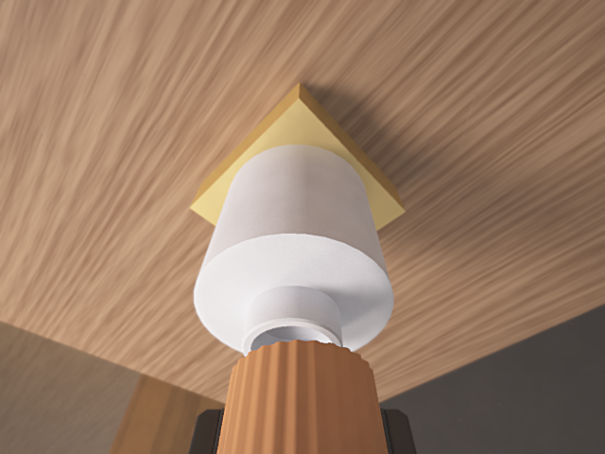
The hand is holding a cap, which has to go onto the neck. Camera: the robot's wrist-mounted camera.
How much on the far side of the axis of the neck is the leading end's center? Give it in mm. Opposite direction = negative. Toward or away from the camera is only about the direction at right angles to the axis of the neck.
-17.3
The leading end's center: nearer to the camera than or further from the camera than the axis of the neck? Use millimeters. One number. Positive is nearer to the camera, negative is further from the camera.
17.3
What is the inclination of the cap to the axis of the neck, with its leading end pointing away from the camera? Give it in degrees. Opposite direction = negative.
0.9
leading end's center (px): (302, 381)
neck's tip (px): (292, 351)
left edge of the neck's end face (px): (243, 349)
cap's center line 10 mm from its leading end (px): (302, 413)
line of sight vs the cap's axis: 62.3°
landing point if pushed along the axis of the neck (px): (303, 325)
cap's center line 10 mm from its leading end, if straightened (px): (302, 413)
